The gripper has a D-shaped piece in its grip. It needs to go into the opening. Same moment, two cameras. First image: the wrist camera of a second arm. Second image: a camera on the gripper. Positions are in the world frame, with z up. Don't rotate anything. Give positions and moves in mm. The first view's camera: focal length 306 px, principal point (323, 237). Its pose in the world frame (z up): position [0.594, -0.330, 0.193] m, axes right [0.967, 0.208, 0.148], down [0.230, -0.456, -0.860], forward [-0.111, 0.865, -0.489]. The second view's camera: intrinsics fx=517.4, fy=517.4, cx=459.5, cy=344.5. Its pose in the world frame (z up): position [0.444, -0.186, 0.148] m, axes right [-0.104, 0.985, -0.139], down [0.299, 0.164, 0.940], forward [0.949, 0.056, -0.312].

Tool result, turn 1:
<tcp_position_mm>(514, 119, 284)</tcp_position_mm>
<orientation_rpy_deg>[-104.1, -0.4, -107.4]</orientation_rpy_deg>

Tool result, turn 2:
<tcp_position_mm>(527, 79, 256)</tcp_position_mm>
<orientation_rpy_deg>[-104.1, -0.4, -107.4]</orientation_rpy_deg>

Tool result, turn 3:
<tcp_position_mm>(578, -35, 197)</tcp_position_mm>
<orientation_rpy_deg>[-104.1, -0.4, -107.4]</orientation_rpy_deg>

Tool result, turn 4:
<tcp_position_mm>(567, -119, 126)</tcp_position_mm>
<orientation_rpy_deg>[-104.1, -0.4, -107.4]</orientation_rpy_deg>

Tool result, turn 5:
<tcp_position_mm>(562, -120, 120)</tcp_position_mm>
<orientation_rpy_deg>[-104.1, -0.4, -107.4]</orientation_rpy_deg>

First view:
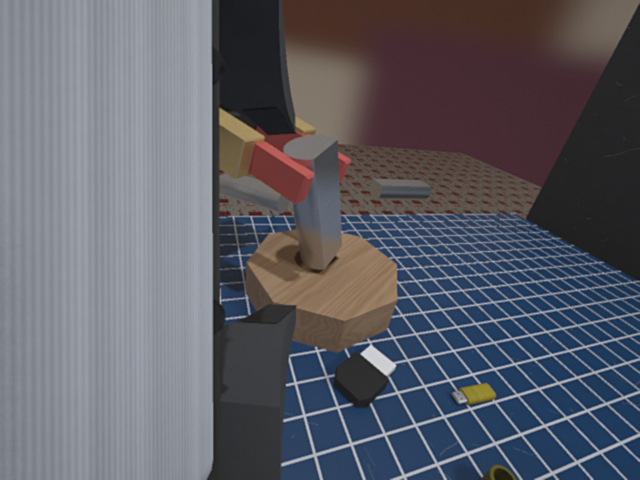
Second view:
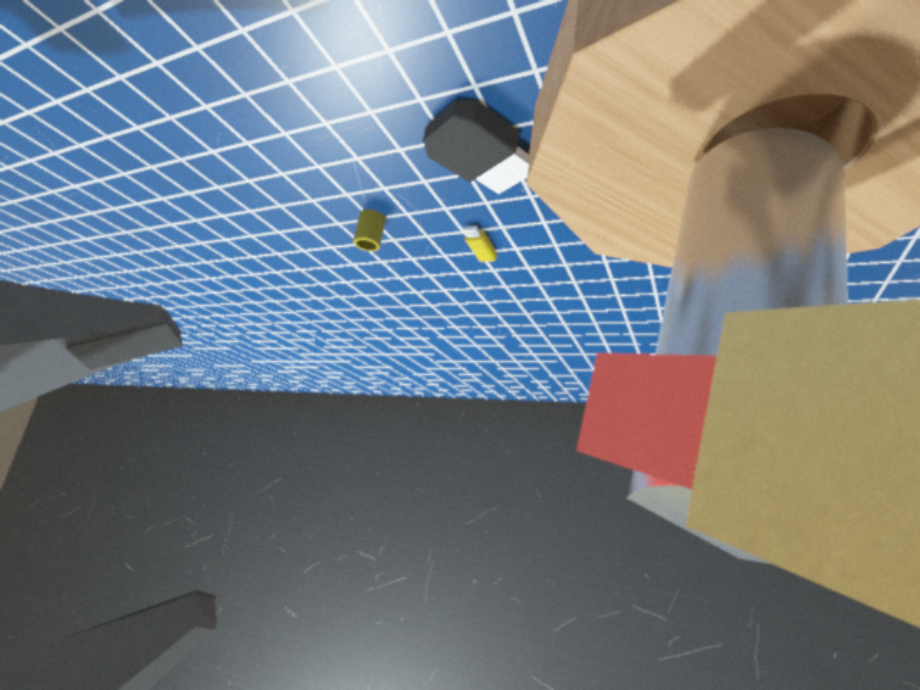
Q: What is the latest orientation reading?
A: [-104.1, -0.4, -107.4]

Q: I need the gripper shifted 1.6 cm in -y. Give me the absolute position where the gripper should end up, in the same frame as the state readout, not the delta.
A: (562, -136, 120)

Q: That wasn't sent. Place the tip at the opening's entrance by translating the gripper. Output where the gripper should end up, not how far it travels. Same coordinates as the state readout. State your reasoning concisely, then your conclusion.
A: Now at (562, -120, 120)
Move by (-4, 4, -10)
x: 562 - 4 = 558
y: -120 + 4 = -116
z: 120 - 10 = 110
Final answer: (558, -116, 110)

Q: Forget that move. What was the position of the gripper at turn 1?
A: (514, 119, 284)

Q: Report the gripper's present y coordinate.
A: -120 mm
